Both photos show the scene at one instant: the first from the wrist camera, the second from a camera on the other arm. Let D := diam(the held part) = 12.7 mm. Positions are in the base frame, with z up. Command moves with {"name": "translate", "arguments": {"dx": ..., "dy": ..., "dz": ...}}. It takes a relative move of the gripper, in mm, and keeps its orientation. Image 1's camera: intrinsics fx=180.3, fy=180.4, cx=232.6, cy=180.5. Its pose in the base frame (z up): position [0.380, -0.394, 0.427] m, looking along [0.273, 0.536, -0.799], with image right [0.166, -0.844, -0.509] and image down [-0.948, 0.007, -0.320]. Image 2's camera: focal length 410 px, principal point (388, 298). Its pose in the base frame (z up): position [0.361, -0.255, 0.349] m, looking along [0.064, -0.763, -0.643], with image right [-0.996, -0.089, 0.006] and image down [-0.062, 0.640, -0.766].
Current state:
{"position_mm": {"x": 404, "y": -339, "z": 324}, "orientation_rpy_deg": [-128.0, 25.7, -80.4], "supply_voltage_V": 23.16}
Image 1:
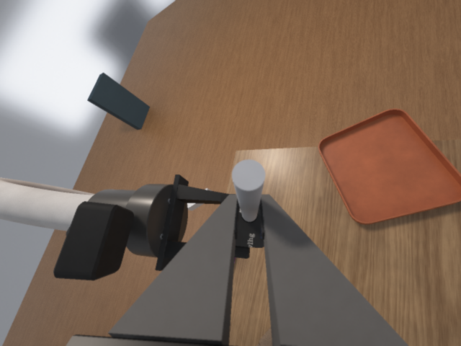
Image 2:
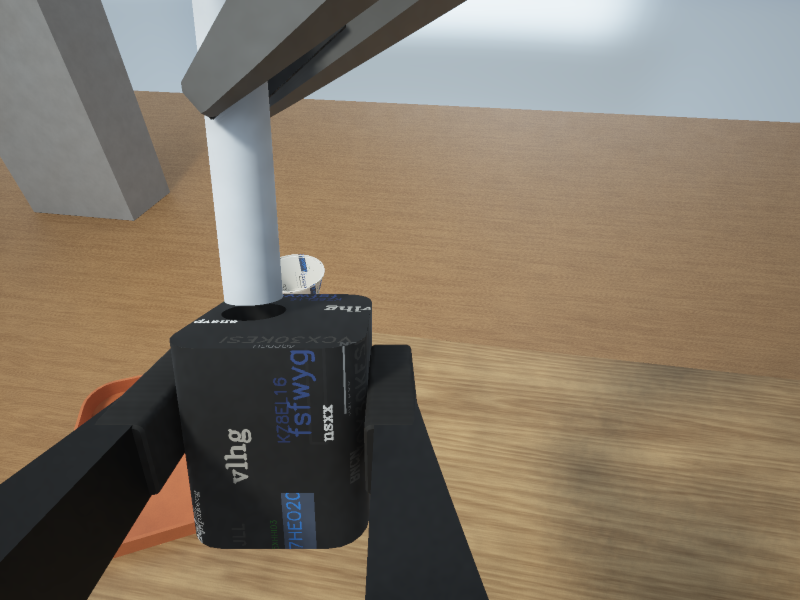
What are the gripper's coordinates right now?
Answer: {"x": 404, "y": -339, "z": 324}
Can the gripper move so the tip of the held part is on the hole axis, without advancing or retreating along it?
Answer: {"name": "translate", "arguments": {"dx": 0, "dy": 0, "dz": 0}}
